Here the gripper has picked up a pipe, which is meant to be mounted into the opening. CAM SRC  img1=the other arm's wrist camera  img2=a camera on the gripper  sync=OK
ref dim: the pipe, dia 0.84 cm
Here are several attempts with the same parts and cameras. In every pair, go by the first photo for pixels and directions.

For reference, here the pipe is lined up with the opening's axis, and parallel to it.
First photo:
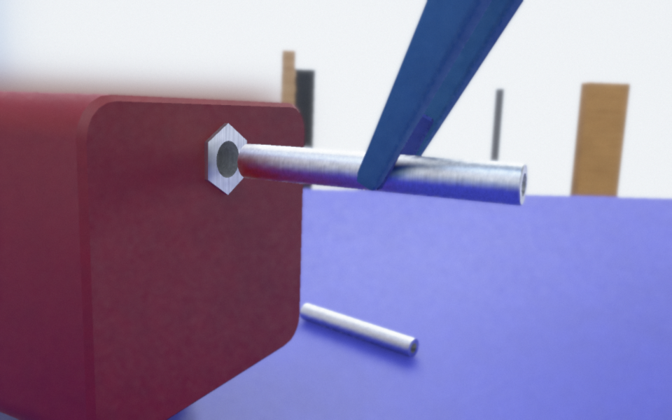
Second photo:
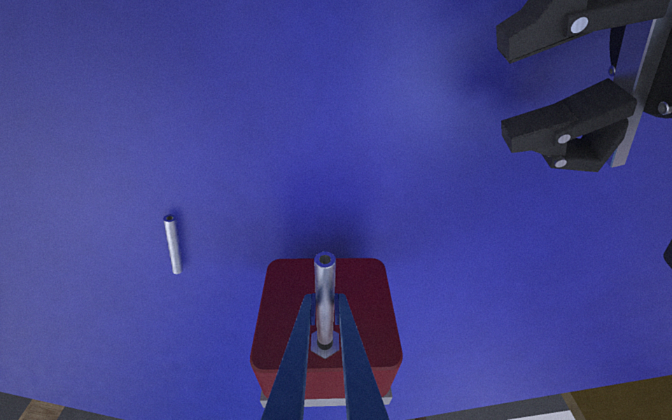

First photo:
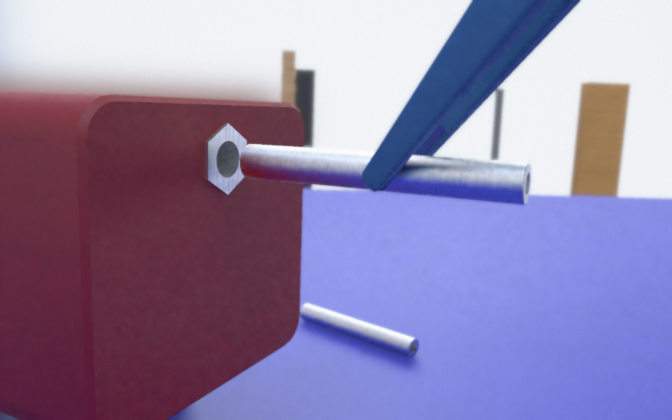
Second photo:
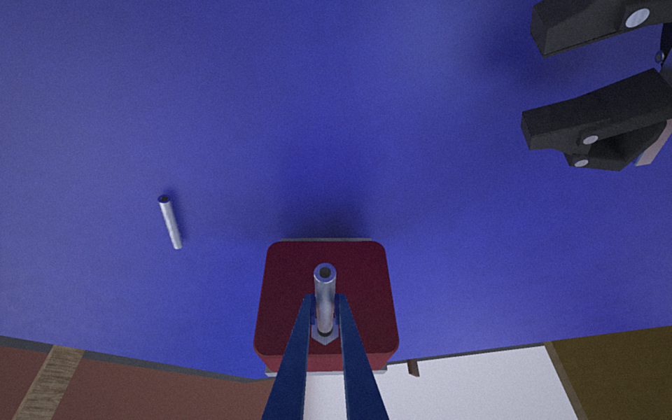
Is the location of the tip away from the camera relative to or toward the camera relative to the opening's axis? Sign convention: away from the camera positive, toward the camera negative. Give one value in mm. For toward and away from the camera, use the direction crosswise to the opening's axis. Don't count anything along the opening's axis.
0.0

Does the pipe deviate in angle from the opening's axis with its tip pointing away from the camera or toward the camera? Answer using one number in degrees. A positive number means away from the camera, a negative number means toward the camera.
0

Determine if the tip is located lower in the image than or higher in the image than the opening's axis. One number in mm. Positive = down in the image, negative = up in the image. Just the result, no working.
0.0

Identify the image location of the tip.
(250,161)

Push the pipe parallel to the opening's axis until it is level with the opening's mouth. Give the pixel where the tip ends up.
(228,159)
